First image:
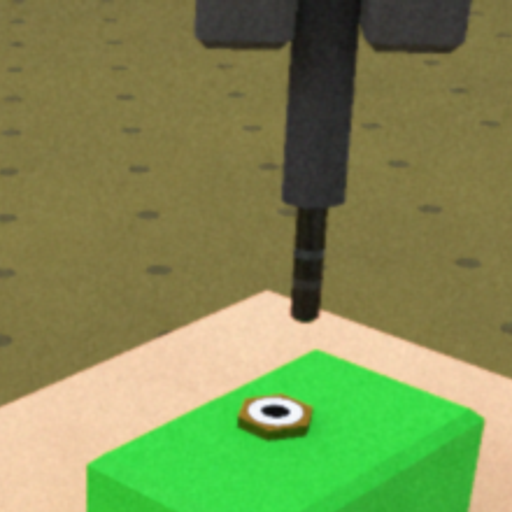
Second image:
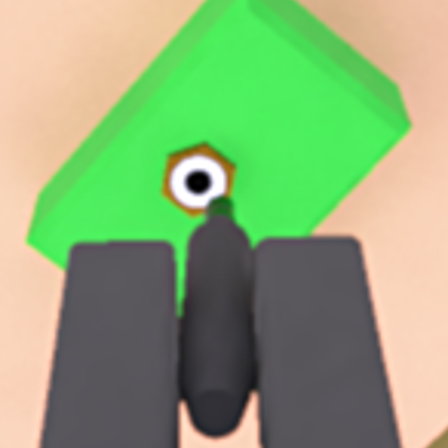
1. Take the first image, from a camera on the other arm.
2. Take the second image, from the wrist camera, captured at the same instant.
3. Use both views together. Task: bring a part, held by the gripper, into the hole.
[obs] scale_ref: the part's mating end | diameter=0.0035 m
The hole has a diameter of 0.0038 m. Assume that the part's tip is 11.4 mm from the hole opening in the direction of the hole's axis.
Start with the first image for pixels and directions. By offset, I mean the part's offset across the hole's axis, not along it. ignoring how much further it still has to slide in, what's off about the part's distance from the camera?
it's too far

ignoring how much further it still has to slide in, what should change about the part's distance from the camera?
make it closer

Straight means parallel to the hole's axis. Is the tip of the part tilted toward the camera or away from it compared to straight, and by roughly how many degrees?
Toward the camera, 4.8°

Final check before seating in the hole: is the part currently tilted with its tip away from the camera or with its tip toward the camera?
It is tilted with its tip 4.8° toward the camera.

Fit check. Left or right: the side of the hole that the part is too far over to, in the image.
Right

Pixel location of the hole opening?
(275, 411)

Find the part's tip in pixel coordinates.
(304, 319)

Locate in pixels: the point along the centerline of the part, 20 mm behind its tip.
(316, 145)

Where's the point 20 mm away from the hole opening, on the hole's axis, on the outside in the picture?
(288, 254)

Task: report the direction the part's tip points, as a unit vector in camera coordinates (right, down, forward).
[0.01, 0.87, 0.50]

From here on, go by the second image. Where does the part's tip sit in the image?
(220, 206)

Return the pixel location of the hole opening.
(198, 182)

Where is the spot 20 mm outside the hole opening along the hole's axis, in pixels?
(196, 252)

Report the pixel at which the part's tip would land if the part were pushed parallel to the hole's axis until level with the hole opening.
(219, 169)

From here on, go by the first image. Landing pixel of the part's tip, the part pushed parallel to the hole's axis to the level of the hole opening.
(296, 405)

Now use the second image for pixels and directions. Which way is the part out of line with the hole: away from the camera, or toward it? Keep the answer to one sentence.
It is out of line toward the camera.

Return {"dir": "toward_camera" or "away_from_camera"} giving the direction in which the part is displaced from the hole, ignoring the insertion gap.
{"dir": "toward_camera"}
